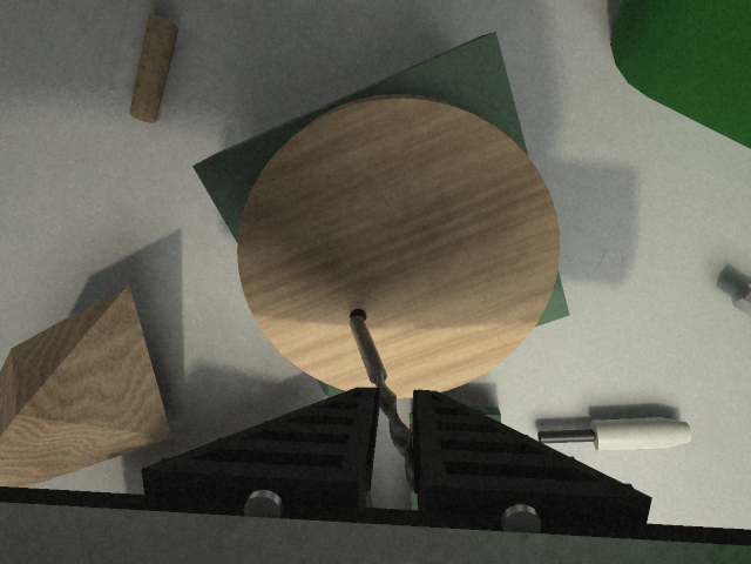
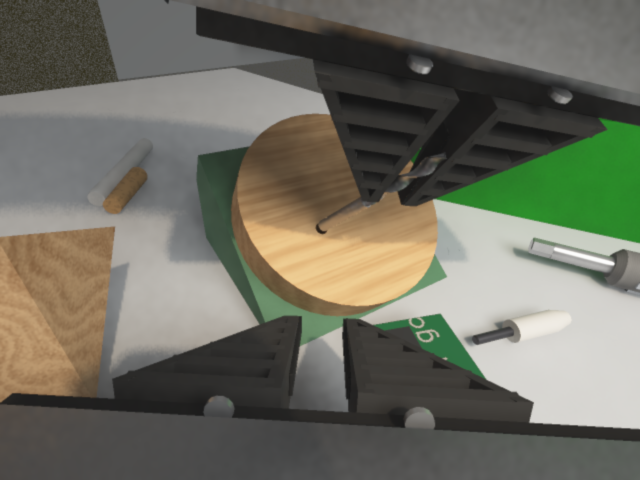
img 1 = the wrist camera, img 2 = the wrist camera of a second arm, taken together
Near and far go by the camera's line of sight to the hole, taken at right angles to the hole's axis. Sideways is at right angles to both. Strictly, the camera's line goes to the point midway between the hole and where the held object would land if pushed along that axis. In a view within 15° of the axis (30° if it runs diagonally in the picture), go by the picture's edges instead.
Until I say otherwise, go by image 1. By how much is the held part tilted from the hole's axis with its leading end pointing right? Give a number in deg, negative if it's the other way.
-15
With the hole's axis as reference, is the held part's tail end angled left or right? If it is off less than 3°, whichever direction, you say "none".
Right
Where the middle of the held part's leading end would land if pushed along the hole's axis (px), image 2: x=320, y=228
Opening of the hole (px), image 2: x=321, y=228
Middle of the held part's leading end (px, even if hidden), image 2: x=322, y=226
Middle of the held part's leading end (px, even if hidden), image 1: x=356, y=321
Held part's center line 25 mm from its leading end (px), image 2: x=364, y=202
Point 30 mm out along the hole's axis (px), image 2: x=352, y=190
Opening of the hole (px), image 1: x=358, y=316
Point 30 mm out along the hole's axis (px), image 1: x=353, y=376
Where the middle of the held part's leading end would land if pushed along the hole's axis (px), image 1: x=356, y=316
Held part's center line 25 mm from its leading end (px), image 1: x=377, y=374
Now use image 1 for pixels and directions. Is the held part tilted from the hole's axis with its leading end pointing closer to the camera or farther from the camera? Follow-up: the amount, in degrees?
2° closer
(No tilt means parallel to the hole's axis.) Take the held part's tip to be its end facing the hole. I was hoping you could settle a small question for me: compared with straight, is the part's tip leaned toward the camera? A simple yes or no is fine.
Yes
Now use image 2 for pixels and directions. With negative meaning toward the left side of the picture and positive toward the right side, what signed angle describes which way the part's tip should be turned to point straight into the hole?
+14°
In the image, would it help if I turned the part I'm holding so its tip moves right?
Yes
